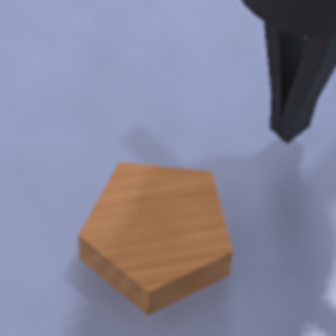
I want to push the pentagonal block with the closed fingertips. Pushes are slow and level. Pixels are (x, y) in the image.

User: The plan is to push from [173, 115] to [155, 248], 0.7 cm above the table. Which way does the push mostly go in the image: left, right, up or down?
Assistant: down

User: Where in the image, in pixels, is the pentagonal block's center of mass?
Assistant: [157, 233]

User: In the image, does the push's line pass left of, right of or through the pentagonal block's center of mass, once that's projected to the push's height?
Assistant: Through it

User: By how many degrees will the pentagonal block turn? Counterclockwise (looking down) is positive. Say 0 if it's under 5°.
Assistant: 0
